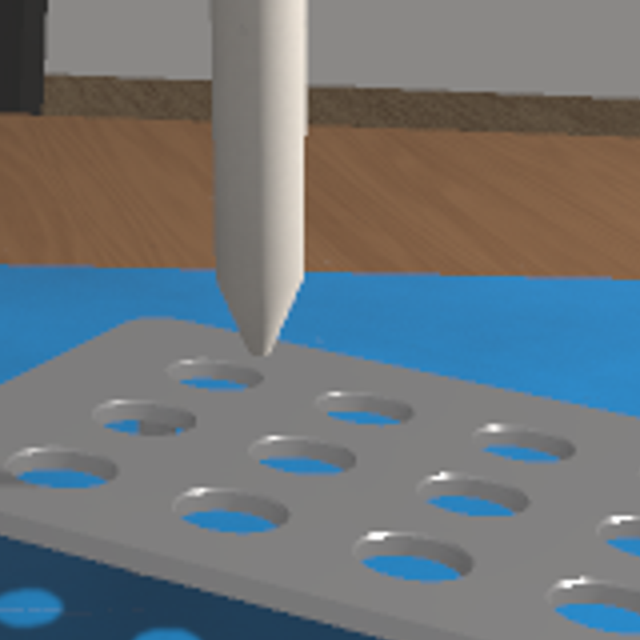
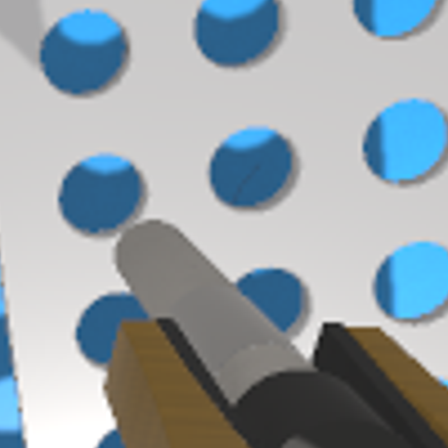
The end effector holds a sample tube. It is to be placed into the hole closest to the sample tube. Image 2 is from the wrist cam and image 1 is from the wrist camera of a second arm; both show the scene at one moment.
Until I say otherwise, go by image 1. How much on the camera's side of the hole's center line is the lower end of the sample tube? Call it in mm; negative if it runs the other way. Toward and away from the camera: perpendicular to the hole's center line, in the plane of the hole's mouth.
+0.7

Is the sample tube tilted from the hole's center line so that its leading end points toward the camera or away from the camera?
Away

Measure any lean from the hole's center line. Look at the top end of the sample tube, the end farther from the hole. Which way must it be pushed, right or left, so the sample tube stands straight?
Right

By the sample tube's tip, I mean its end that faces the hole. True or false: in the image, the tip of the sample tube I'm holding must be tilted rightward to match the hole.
False

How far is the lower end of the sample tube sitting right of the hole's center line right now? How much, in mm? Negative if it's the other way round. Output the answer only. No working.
+1.2

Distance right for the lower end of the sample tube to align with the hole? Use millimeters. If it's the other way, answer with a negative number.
-1.2

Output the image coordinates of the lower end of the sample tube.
(259, 352)

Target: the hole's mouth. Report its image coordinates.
(230, 509)

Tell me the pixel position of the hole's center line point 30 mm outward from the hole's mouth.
(261, 202)

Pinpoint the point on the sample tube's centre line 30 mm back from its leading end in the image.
(258, 18)

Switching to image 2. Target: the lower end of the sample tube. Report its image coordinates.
(140, 240)

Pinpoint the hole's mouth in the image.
(102, 196)

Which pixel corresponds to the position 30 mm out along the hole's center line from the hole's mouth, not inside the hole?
(178, 261)

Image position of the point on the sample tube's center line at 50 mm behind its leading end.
(249, 373)

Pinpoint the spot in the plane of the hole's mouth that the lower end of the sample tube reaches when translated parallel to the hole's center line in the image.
(102, 207)

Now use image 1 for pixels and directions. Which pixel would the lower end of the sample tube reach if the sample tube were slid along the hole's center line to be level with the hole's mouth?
(242, 513)

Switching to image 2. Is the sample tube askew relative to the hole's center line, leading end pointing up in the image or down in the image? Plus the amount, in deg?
Down, 3 degrees

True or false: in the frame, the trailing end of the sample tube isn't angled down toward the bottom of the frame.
True

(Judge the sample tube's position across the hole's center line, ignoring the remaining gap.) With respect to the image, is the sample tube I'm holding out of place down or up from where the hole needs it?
down

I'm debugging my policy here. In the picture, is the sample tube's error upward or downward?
Downward
